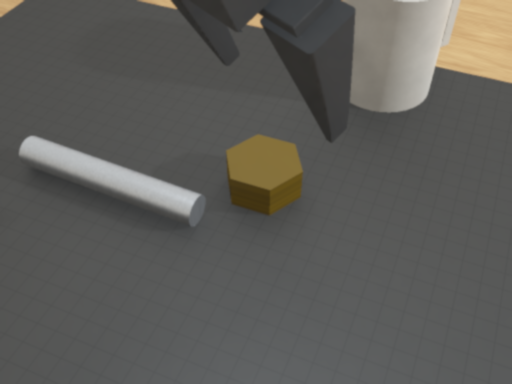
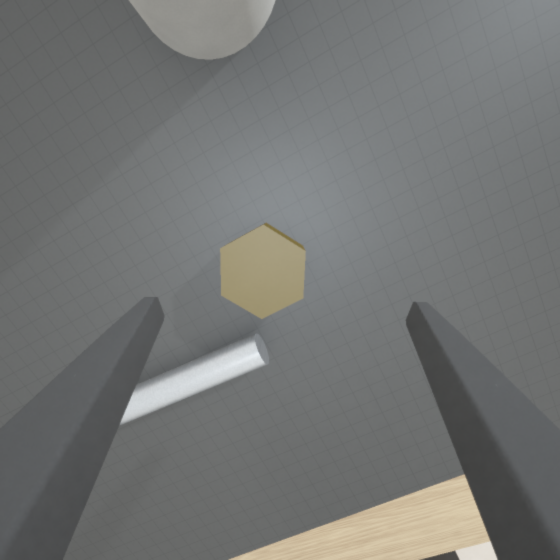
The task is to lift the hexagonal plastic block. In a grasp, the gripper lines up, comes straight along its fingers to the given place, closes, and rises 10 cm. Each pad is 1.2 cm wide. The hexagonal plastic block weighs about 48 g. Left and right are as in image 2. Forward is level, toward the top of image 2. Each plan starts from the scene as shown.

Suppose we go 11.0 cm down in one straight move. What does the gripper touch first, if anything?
The table

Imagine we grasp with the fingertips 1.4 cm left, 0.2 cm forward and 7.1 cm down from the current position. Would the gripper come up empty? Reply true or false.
false

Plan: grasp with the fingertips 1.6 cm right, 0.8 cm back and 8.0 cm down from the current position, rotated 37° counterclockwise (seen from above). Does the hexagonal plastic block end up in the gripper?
No

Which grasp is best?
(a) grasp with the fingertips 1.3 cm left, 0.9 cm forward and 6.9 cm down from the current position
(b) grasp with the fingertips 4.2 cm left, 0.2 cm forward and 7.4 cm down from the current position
(a)

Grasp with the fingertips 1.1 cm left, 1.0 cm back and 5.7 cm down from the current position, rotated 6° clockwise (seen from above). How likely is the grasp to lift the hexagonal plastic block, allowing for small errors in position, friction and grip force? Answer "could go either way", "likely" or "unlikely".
unlikely

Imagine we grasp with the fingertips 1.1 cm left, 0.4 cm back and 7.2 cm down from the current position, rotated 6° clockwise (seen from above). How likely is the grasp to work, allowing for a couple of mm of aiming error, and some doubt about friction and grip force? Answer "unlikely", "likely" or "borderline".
likely

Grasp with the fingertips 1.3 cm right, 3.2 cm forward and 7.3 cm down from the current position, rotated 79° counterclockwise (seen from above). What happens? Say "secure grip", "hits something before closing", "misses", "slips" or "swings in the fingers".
hits something before closing

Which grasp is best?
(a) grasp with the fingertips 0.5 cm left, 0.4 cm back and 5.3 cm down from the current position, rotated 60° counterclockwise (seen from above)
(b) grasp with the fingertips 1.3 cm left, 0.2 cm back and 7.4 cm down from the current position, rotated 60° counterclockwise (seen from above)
(b)

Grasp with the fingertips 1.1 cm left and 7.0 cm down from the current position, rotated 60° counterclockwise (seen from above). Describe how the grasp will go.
It's held firmly, and lifts cleanly.

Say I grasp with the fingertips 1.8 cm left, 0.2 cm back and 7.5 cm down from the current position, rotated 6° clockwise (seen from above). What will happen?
It's held firmly, and lifts cleanly.
